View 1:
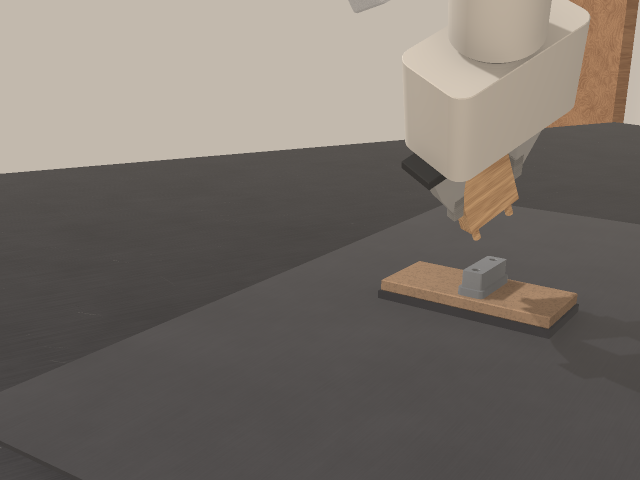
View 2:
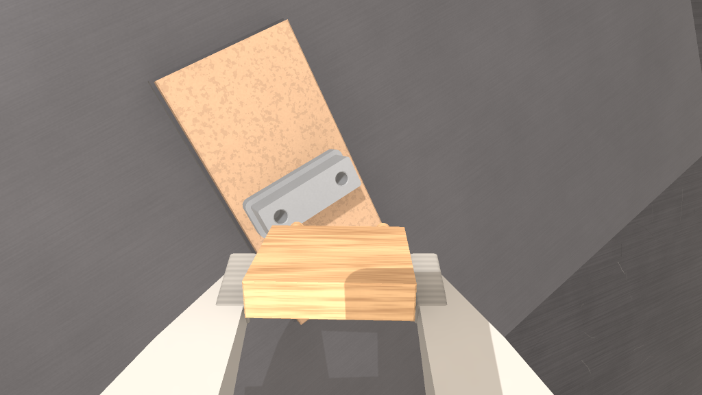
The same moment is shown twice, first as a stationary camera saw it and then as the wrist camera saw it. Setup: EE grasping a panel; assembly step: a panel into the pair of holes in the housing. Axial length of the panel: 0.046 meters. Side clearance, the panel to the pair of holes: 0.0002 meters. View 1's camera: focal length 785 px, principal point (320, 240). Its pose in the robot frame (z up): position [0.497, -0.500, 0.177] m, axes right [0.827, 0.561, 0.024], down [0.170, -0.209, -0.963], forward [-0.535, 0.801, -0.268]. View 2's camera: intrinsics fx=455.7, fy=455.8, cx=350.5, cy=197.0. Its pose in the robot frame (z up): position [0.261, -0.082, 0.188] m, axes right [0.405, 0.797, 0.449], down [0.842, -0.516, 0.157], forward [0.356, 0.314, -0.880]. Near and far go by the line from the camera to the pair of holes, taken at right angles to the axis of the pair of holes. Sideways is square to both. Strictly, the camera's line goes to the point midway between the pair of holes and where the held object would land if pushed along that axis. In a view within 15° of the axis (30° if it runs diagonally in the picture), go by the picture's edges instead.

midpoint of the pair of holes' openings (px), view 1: (485, 264)
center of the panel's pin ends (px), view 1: (493, 226)
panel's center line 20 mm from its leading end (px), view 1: (486, 201)
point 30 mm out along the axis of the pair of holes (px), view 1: (489, 219)
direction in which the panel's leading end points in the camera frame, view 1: [0.33, 0.75, 0.57]
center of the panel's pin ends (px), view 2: (339, 228)
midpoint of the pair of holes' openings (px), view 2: (312, 197)
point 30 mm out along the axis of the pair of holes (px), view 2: (347, 212)
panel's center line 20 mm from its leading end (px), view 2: (336, 254)
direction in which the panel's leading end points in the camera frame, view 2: [0.03, -0.31, 0.95]
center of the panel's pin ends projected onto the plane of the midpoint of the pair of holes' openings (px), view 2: (309, 213)
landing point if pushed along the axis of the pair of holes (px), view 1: (489, 267)
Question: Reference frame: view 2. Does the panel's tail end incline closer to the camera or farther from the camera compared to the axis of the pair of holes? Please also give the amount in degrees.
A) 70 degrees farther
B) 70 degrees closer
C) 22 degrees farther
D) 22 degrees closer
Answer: D
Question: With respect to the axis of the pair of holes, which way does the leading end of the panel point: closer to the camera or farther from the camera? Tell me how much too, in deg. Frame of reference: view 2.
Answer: 22 degrees farther
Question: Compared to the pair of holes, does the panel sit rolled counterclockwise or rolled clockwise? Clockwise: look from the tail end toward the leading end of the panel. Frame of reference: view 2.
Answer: clockwise
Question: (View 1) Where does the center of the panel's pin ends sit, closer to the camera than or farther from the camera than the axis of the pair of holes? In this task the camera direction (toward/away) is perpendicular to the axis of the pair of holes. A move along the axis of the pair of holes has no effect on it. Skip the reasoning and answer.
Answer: closer
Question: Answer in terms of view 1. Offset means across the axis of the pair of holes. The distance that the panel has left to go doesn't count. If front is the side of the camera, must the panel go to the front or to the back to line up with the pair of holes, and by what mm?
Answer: To the back, 5.3 mm.
